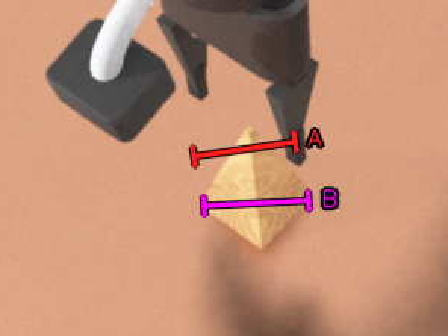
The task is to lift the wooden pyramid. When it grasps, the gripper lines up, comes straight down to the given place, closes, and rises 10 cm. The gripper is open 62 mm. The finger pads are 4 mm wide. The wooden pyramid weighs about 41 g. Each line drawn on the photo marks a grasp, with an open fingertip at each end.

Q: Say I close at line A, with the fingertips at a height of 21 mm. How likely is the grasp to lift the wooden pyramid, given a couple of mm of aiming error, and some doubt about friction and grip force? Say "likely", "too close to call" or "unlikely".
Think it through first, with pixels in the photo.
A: Open fingertips: (194, 156) and (295, 141)
Way in: clear.
The fingers overlap it by 10 mm from their tips.
They meet a corner or a slope.
That's too steep for friction to hold.
Answer: unlikely
